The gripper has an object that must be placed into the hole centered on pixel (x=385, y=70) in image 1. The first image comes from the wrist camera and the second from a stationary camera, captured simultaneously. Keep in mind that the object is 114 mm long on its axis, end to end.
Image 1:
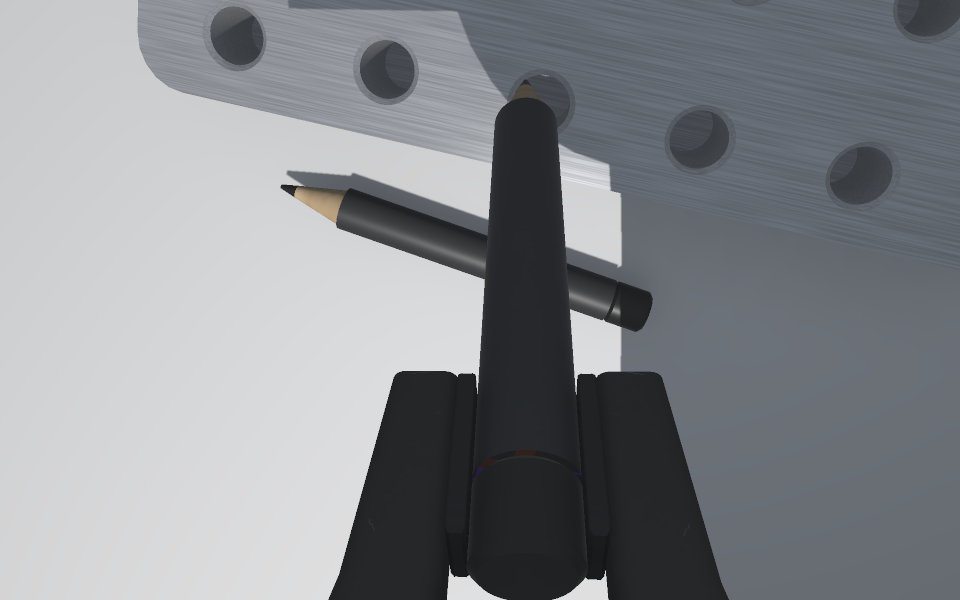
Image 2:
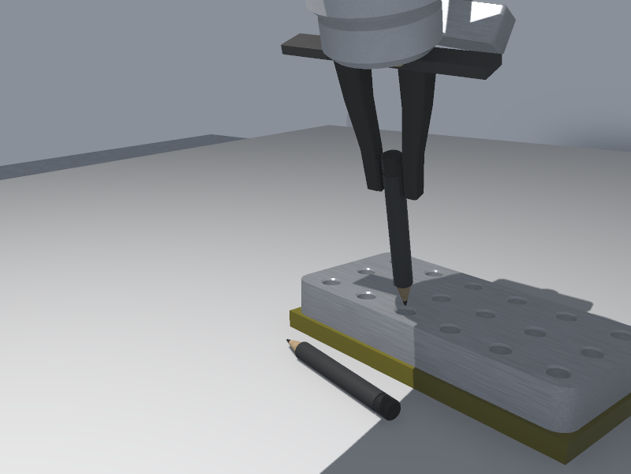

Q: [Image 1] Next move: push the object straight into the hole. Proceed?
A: Not yet. Swing the object's rear end 5° left and 21° up in the image, pivoting on its leading end. Move the object 32.1 mm left and 2.1 mm up in the image. Then slide it straight in.
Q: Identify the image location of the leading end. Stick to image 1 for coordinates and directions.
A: (525, 82)
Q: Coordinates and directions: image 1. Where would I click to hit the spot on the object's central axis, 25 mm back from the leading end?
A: (525, 139)
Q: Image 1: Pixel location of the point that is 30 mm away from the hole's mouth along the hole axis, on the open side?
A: (344, 81)
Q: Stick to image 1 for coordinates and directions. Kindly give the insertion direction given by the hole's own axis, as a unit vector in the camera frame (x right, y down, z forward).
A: [0.14, -0.36, 0.92]
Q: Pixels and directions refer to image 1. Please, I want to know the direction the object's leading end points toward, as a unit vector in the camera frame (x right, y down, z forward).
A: [0.04, -0.66, 0.75]
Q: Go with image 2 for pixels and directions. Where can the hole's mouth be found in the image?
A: (366, 295)
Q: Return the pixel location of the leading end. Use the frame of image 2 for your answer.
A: (405, 304)
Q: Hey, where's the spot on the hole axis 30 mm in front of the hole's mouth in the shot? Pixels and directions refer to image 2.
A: (367, 254)
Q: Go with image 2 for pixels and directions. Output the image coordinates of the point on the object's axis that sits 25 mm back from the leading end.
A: (402, 275)
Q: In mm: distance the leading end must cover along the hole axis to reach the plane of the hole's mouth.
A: 1.8 mm
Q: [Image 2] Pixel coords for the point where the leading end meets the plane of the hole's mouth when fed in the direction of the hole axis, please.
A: (405, 307)
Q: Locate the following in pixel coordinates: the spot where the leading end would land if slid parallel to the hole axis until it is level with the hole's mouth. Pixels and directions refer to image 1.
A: (526, 81)
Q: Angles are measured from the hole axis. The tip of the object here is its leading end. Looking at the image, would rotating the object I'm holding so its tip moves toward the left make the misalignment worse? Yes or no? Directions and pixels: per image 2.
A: No
